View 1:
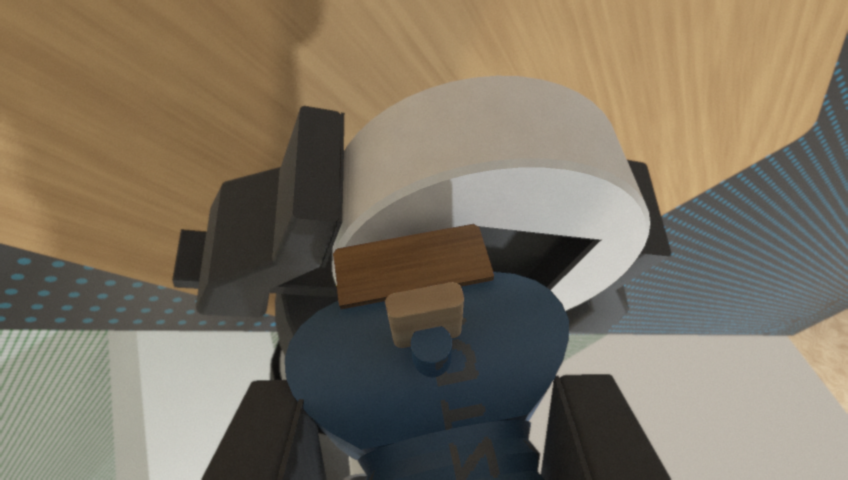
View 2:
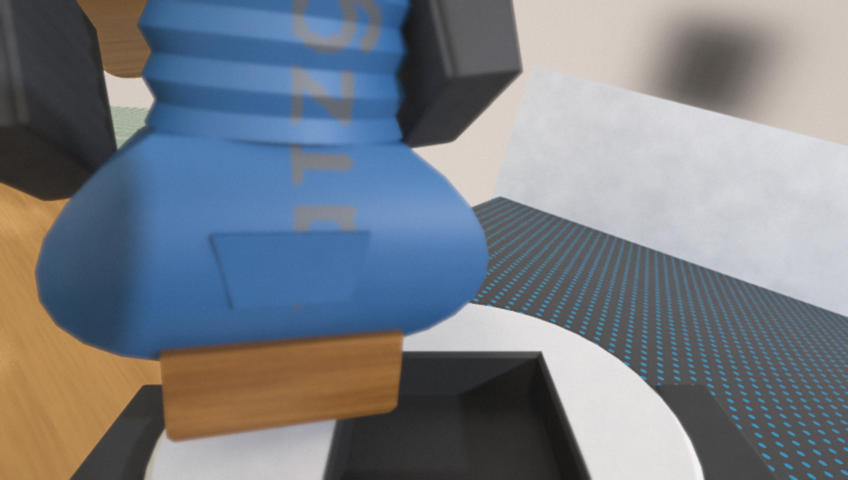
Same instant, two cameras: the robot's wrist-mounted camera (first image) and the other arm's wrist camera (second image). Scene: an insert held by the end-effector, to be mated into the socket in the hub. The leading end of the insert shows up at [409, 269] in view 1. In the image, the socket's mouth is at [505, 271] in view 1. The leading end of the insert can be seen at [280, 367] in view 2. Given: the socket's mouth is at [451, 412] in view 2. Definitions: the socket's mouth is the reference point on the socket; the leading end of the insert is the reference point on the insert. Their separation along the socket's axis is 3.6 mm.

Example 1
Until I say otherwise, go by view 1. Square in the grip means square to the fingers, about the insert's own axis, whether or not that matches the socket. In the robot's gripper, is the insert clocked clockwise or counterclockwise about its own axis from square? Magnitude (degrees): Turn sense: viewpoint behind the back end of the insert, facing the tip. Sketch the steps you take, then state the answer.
Across its tip, its midline runs from [347, 281] to [470, 258]
Square in the fingers, that would run from [347, 280] to [470, 258]
So it's rolled about 1° counterclockwise
So: counterclockwise, 1 degree

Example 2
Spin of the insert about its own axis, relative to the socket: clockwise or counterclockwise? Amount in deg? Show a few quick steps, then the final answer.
Across its tip, its midline runs from [347, 281] to [470, 258]
Matched to the socket, that would run from [347, 270] to [466, 268]
So it's rolled about 19° counterclockwise
So: counterclockwise, 19 degrees

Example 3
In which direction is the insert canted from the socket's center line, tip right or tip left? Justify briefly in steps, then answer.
Tip at [409, 269]
30 mm back along its center line: [447, 451]
If it were straight, that would be at [426, 453]
The difference has a component of 19.9 px right
At about 7.08 px/mm, that's 19.9 / 7.08 = 2.8 mm
Its back end leans asin(2.8 / 30) = 5° that way, so its tip points left
So: left

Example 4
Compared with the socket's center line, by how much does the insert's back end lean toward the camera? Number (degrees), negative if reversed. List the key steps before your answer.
If it were straight, the insert would be seen about 59° from end-on
It's seen about 61° from end-on
Its back end leans 61 - 59 = 2° away from the camera, so its tip points toward the camera
So: -2

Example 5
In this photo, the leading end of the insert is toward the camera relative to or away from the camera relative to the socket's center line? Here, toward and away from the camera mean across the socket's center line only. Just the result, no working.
toward

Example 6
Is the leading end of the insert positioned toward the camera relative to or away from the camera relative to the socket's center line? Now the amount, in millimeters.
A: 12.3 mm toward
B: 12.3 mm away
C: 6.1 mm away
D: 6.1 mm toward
A
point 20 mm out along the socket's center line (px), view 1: [526, 371]
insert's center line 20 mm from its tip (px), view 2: [281, 210]
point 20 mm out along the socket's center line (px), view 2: [455, 253]
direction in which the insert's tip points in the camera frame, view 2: [-0.10, 0.94, 0.34]
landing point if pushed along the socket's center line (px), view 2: [282, 392]
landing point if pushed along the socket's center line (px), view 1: [407, 251]

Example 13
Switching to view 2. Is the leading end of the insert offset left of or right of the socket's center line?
left
